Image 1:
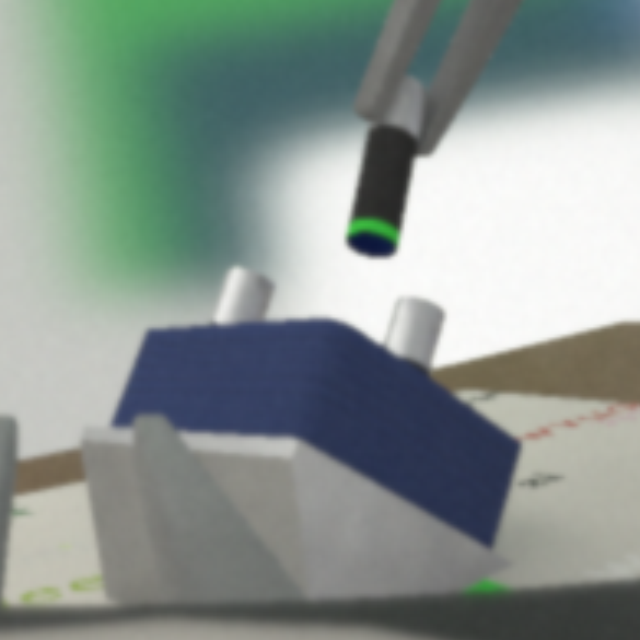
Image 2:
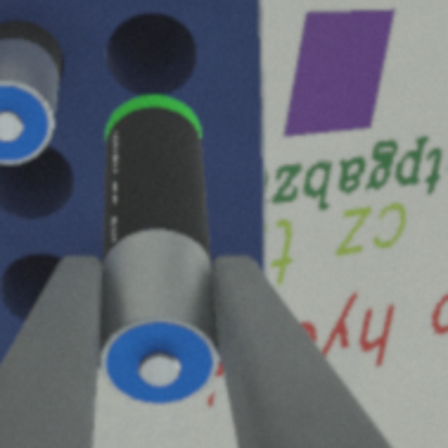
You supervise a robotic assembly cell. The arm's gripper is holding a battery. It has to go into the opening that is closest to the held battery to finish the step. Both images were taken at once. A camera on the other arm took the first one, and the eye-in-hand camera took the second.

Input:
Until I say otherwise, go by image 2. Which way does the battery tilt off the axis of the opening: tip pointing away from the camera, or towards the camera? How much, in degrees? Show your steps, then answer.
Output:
If it were straight, the battery would be seen about 26° from end-on
It's seen about 33° from end-on
Its tail end leans 33 - 26 = 7° away from the camera, so its tip points towards the camera
=> towards, 7°
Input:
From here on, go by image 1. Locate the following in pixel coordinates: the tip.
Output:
[371, 246]
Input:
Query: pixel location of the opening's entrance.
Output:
[339, 352]
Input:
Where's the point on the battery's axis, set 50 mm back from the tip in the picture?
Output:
[401, 89]
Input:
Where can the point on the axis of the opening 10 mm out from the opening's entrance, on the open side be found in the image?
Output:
[350, 315]
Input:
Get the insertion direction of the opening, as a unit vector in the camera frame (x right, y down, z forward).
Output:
[-0.37, 0.89, -0.25]
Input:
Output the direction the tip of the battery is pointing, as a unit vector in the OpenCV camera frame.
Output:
[-0.31, 0.88, -0.36]
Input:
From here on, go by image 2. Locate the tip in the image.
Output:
[153, 134]
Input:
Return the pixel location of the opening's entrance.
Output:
[151, 55]
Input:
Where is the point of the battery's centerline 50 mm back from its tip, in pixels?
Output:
[159, 364]
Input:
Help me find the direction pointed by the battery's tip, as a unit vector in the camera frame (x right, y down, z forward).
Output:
[0.01, -0.54, 0.84]
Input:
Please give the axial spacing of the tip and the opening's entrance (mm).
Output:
29.4 mm
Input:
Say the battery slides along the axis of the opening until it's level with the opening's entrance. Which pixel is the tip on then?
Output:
[151, 57]
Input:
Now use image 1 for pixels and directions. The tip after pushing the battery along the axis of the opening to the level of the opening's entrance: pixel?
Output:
[338, 352]
